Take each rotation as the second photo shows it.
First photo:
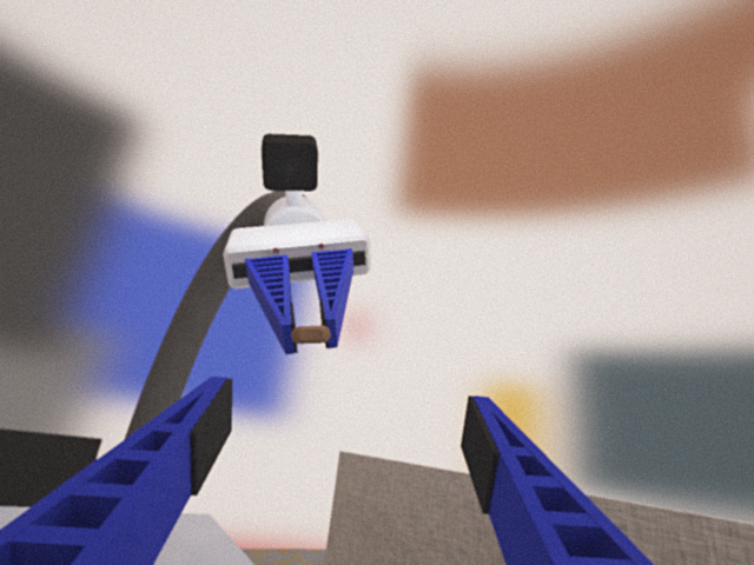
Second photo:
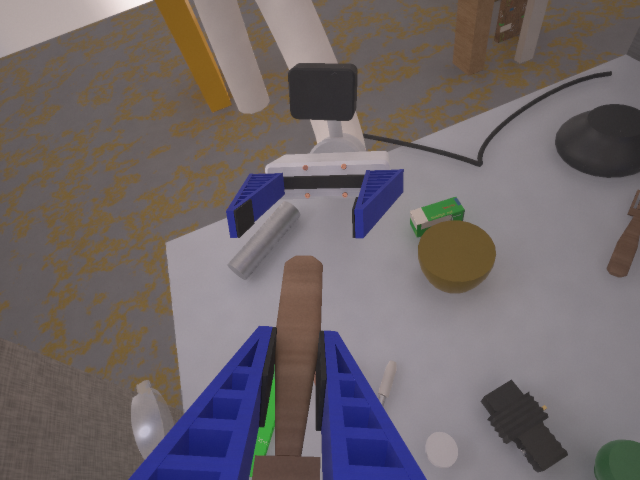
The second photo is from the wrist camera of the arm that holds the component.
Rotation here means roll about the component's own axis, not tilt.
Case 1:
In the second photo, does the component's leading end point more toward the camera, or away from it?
away
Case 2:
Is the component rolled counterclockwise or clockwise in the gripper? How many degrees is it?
counterclockwise, 6 degrees
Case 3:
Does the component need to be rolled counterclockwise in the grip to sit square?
no
